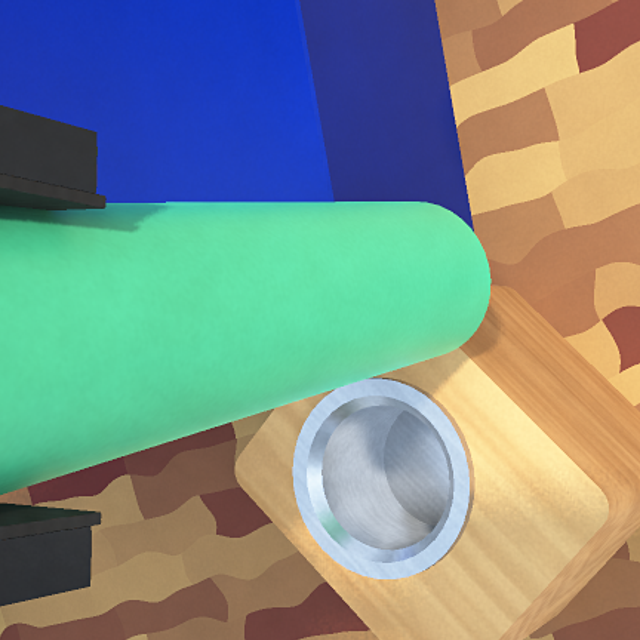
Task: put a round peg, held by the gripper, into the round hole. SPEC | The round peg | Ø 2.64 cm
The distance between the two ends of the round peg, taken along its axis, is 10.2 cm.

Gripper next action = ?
Tilt the round peg's tail end 6° toward the top of the picture, pivoting on its tip. Move the round peg 34.4 mm toward the bottom of the picture and 20.2 mm away from the viewer. Then slide it straight in.
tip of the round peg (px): [419, 280]
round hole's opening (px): [378, 479]
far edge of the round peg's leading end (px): [351, 291]
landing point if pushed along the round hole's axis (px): [450, 282]
